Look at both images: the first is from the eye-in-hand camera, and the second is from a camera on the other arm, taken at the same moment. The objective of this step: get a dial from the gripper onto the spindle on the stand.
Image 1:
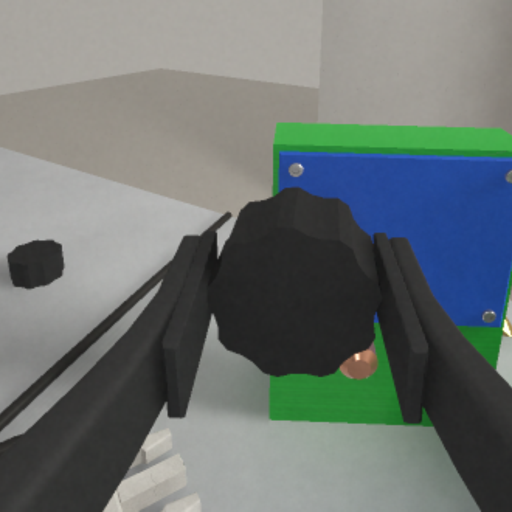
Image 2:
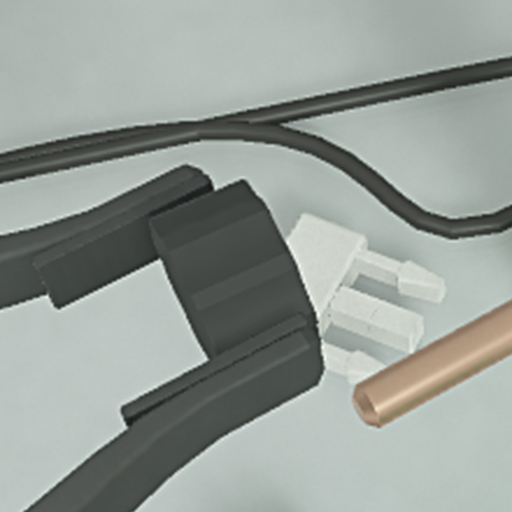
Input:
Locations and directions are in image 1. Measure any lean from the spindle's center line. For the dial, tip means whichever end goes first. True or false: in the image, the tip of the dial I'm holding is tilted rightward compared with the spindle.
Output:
True

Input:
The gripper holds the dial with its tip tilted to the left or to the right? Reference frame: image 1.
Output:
The tip is tilted to the right.

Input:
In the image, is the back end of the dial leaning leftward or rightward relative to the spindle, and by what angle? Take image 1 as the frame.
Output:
Leftward, 4°

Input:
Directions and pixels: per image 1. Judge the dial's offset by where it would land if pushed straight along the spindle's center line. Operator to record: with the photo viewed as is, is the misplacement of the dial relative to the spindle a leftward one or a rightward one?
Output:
Leftward

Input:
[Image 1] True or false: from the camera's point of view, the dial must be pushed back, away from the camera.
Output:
True

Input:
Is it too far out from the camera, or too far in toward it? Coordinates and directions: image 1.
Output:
Too far in toward the camera, 30.3 mm.
